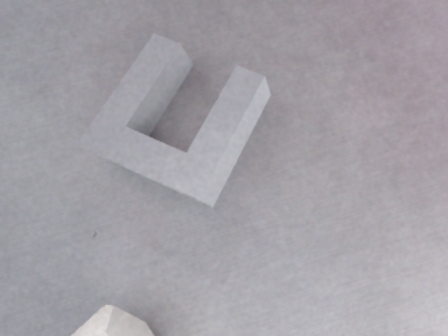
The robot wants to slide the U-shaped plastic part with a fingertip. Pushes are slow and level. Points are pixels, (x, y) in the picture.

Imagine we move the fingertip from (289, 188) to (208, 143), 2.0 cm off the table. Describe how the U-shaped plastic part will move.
It slides along with almost no turn.
